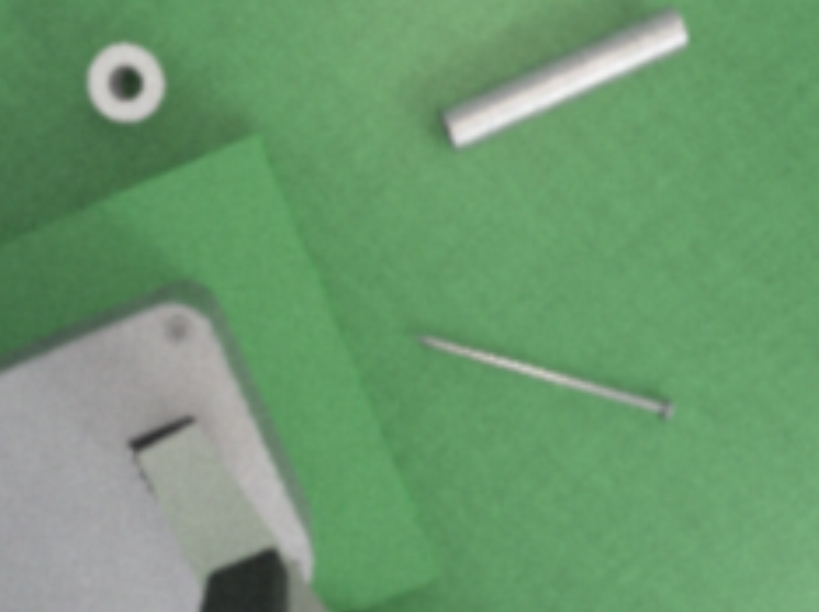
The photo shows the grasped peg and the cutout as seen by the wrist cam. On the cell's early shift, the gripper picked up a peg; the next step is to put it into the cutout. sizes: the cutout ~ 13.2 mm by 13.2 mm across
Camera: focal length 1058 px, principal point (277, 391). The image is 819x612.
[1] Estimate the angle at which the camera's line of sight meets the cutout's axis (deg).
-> 19
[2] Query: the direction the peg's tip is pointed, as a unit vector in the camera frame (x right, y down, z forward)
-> [-0.30, -0.30, 0.91]
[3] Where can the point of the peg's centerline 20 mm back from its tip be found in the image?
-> (205, 509)
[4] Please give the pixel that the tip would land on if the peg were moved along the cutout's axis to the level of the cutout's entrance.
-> (182, 458)
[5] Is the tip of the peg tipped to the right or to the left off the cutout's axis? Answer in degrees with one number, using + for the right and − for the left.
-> -17
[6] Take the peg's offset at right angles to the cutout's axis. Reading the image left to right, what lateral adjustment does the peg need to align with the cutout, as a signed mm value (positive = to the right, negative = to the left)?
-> -1.4 mm
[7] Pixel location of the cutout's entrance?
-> (173, 460)
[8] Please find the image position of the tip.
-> (179, 466)
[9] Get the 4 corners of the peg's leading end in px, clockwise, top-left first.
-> (134, 454), (195, 422), (223, 477), (164, 509)
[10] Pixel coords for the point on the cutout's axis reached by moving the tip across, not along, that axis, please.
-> (171, 467)
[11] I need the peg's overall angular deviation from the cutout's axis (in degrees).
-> 18
